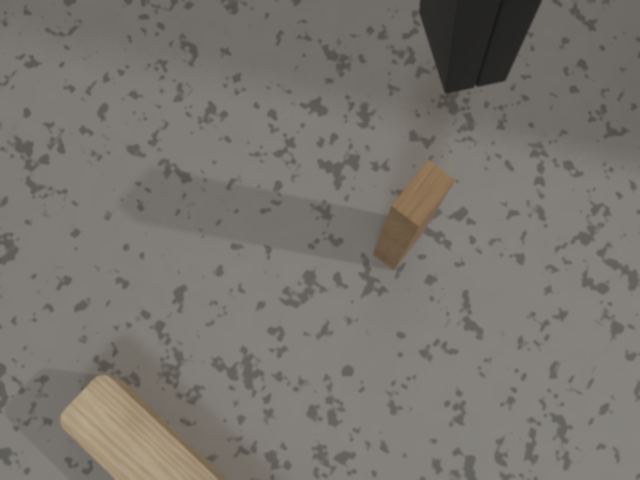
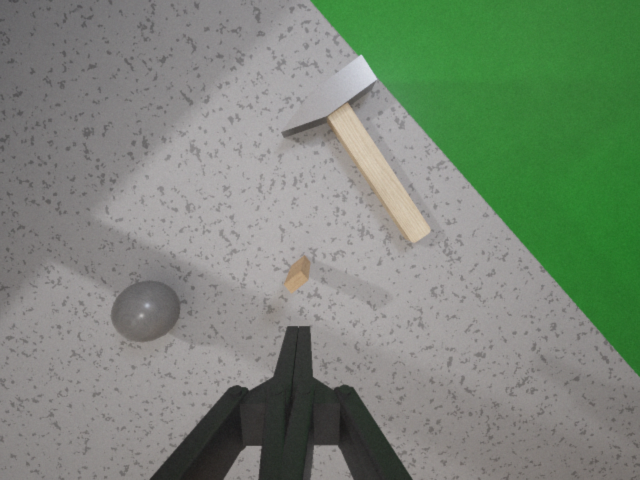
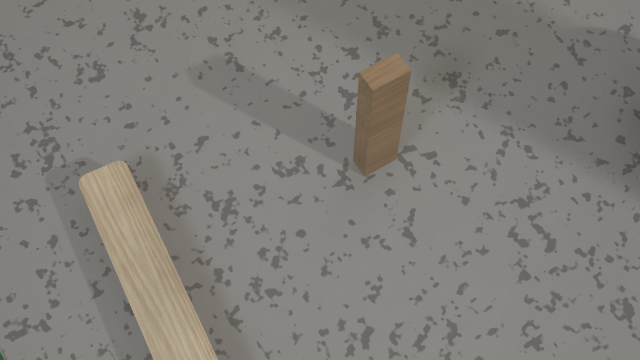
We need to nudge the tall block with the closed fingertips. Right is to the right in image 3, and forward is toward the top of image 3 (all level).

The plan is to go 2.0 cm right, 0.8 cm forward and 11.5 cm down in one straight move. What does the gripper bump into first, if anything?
Nothing
